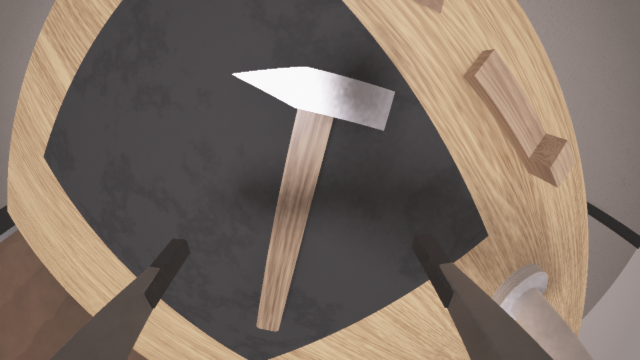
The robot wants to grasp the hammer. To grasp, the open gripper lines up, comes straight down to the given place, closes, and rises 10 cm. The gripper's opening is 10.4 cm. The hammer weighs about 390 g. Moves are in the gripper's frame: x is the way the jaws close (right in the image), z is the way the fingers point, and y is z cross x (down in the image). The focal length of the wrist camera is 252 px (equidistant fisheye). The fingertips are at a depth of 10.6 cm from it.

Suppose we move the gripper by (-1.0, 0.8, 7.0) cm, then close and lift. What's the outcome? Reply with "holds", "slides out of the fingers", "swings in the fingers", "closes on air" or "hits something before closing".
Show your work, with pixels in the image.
Open fingertips: (219, 202) and (363, 198)
Their height above the table: 0.9 cm
Way in: clear.
The fingers overlap it by 0.9 cm from their tips.
Width at the pads: 2.4 cm
Once gripped, the pads press on it about 15° from head-on.
Weight: about 390 g
Center of mass: (319, 115), 6.1 cm horizontally from the middle of where it's gripped
That's more twist than the pads can resist.
Answer: swings in the fingers

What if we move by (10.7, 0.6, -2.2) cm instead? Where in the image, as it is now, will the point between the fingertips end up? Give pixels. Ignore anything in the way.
(524, 262)

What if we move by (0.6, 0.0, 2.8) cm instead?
(310, 217)

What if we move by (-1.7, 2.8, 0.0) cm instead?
(266, 292)

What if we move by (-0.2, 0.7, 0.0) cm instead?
(292, 260)

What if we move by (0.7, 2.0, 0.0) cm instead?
(315, 281)

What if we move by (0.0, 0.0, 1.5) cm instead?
(298, 230)

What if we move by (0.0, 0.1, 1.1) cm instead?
(298, 236)

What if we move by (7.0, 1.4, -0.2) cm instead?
(442, 263)
